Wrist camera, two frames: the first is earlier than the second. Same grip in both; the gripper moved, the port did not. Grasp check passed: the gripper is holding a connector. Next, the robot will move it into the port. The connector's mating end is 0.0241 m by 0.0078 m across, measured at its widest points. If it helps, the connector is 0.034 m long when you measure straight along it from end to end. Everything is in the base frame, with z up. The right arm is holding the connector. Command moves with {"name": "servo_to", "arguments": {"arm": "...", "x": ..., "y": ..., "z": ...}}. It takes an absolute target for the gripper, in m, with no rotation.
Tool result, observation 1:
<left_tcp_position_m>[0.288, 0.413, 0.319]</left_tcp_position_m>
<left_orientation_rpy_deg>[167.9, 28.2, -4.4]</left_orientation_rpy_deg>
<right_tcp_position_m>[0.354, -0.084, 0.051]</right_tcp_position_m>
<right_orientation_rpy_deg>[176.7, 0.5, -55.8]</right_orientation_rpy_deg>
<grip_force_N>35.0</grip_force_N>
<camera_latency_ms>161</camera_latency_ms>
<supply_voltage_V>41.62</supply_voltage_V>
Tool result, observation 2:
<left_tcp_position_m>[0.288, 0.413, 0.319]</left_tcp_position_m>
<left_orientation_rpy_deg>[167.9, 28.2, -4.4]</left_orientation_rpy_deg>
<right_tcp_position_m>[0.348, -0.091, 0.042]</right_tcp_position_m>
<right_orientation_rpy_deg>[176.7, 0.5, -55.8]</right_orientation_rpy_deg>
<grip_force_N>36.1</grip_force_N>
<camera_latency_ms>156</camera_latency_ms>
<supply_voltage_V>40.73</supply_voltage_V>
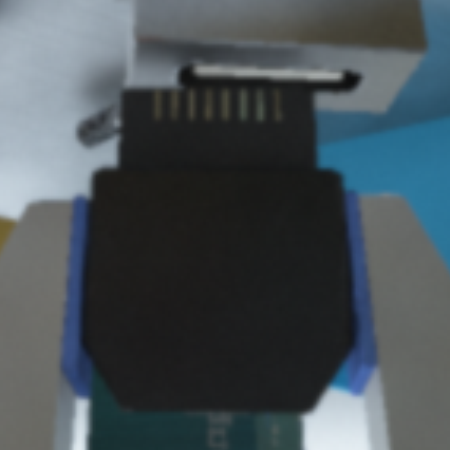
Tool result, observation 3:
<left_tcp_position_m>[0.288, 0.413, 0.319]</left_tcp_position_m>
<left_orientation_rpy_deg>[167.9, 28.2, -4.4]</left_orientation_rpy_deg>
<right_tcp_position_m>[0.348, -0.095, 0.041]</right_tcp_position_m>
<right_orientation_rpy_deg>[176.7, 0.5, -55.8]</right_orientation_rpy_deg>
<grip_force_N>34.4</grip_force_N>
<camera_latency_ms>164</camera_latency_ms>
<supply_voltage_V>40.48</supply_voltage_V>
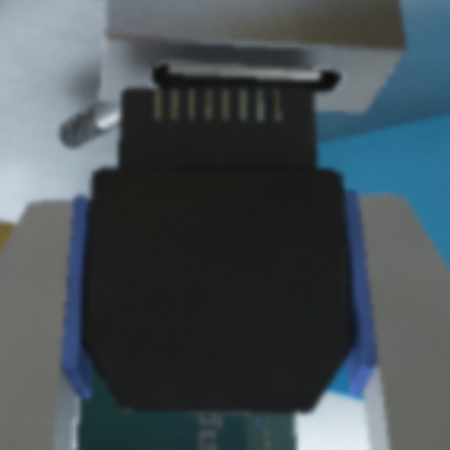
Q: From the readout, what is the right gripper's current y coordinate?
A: -0.095 m
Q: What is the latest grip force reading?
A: 34.4 N
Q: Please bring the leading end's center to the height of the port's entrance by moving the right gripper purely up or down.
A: {"name": "servo_to", "arguments": {"arm": "right", "x": 0.348, "y": -0.095, "z": 0.039}}
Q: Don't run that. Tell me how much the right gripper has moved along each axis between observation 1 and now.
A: [-0.006, -0.011, -0.010]
